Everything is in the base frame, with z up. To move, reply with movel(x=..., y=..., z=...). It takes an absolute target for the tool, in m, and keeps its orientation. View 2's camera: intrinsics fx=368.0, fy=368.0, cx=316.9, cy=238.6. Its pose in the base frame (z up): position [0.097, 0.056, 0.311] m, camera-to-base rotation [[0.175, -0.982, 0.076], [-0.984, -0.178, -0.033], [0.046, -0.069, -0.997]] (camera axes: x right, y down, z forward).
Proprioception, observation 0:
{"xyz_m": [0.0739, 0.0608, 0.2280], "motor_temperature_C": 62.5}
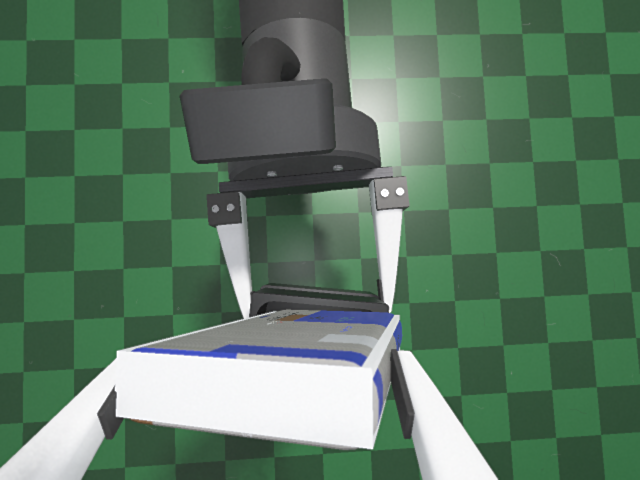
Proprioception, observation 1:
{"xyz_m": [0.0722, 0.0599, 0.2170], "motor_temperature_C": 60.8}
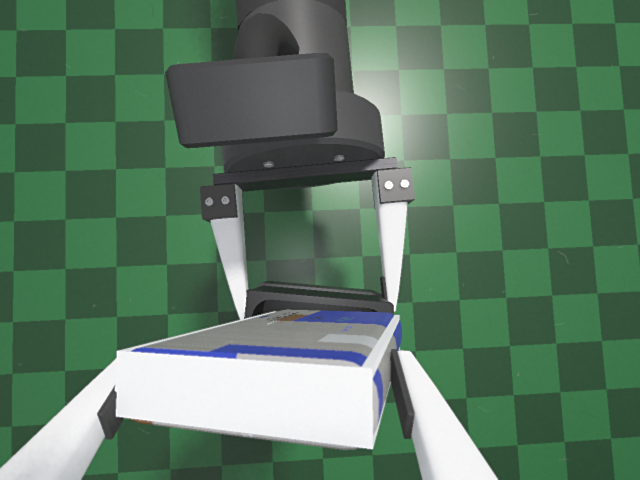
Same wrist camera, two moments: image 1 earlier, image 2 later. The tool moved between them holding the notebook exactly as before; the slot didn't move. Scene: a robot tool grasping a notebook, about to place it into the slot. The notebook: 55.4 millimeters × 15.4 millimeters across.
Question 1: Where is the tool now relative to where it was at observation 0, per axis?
[-0.0017, -0.0009, -0.0110]
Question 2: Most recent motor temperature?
60.8 C
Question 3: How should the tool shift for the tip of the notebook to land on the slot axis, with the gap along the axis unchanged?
movel(x=0.0713, y=0.0670, z=0.2166)
